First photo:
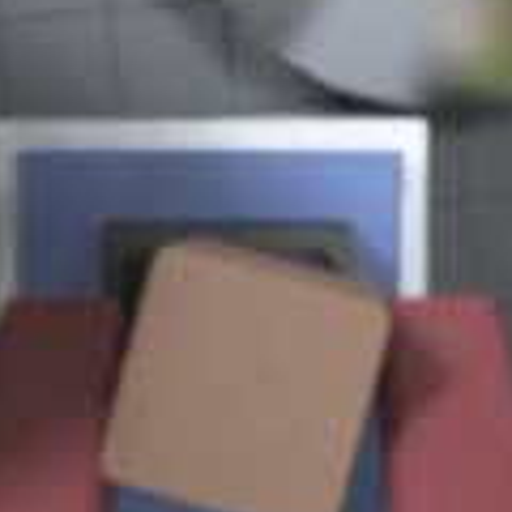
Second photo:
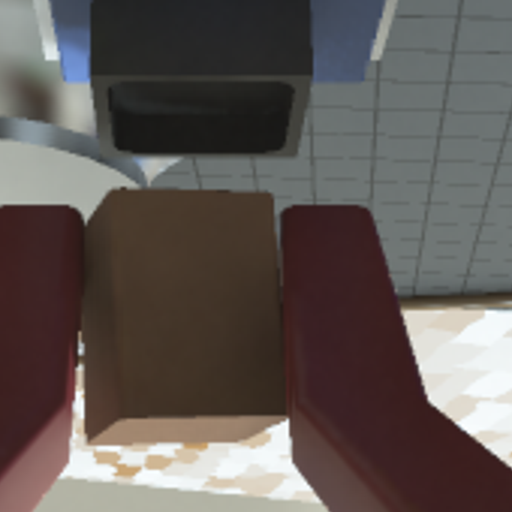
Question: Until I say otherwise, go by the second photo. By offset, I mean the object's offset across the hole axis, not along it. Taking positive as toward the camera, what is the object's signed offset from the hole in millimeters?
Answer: -1 mm
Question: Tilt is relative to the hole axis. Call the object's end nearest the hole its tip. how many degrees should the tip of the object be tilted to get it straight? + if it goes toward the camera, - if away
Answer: -2.8°
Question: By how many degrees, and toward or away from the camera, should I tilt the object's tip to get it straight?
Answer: 2.8 degrees, away from the camera.
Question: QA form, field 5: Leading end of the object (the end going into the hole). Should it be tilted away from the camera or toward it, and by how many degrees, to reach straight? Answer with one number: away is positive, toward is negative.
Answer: 2.8°
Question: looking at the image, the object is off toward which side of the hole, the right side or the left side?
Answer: the left side
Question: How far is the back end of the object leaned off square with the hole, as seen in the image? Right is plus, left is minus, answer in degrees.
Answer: 3.3°
